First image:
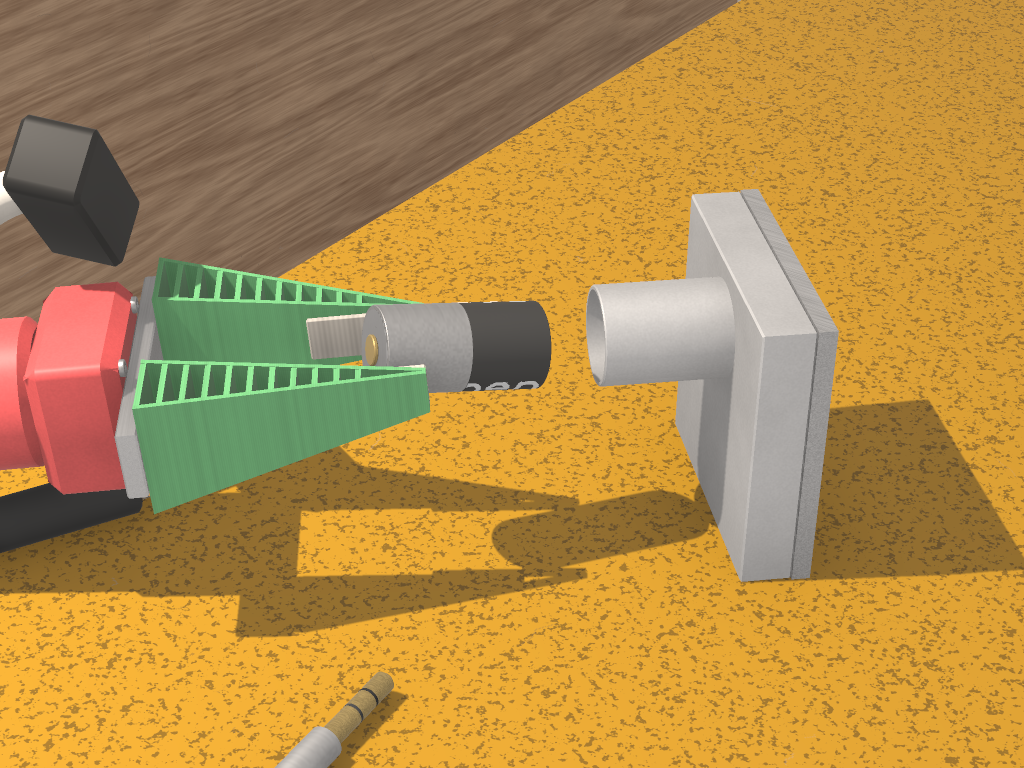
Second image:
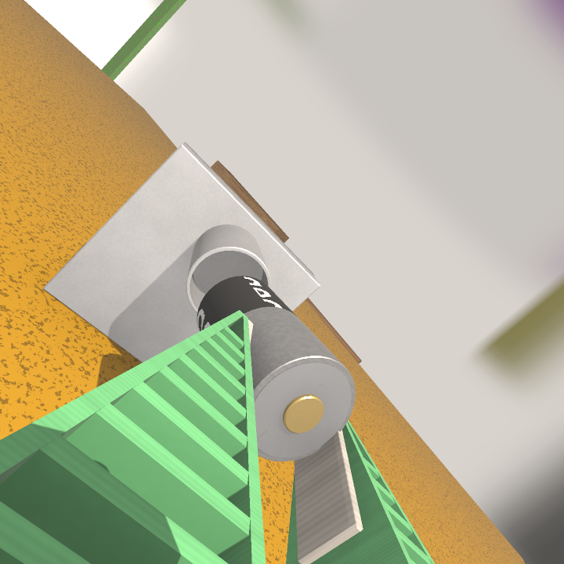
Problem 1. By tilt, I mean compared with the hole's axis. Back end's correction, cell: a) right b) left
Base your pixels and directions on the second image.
b
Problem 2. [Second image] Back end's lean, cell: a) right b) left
a
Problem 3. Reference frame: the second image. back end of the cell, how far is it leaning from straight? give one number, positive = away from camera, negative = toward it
+2°
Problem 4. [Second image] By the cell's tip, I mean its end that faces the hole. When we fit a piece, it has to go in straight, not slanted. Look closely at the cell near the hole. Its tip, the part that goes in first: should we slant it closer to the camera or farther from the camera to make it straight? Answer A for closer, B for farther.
B
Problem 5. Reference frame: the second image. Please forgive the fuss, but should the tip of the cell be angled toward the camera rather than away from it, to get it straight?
No
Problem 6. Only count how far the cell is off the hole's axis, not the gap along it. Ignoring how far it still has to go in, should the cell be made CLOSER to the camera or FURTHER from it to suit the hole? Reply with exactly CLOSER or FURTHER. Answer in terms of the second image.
CLOSER
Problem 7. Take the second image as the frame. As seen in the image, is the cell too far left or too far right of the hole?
Too far right
